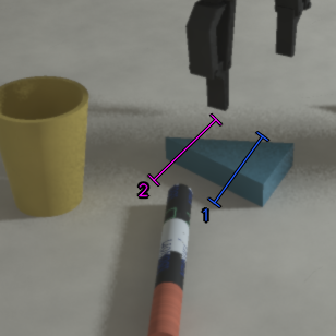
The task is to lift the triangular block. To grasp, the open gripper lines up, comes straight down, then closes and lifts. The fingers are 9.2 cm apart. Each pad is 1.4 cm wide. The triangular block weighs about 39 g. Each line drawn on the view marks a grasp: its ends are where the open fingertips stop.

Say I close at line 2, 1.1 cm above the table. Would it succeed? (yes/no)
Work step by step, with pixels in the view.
Open fingertips: [153, 180] and [215, 119]
Way in: clear.
The fingers overlap it by 0.7 cm from their tips.
Width at the pads: 1.3 cm
Once gripped, the pads press on it about 20° from head-on.
Weight: about 39 g
Center of mass: [239, 165], 4.1 cm horizontally from the middle of where it's gripped
The pads can hold that.
Answer: yes
